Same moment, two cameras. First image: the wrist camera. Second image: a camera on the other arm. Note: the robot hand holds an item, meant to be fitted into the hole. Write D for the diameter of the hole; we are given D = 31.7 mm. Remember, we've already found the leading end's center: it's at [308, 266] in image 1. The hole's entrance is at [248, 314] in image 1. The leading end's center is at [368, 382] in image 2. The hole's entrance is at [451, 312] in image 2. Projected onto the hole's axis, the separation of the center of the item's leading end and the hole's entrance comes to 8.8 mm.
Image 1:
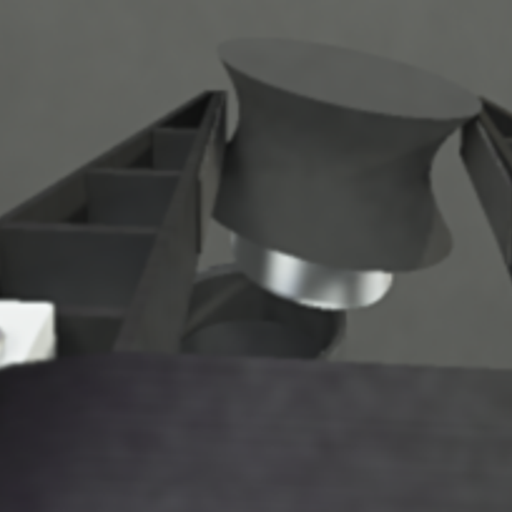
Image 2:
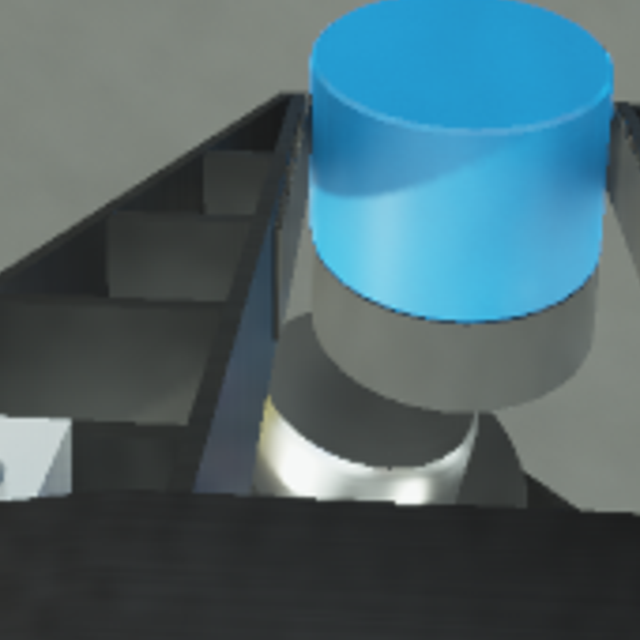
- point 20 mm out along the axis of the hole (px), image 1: [249, 212]
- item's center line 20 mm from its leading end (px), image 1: [329, 161]
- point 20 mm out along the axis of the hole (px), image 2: [446, 437]
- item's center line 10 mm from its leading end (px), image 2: [352, 442]
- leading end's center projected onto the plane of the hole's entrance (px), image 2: [369, 324]
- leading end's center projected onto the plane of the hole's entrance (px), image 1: [307, 310]
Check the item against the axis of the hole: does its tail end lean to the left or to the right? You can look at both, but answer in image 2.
left
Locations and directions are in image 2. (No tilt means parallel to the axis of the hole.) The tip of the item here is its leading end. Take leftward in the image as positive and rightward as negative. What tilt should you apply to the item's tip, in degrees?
11.6°
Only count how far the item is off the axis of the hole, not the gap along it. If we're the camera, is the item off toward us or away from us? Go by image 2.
toward us
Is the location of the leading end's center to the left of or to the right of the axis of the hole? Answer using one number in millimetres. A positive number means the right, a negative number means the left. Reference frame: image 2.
-10
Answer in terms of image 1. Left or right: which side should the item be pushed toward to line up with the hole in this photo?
left
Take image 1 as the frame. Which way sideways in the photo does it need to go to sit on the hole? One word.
left
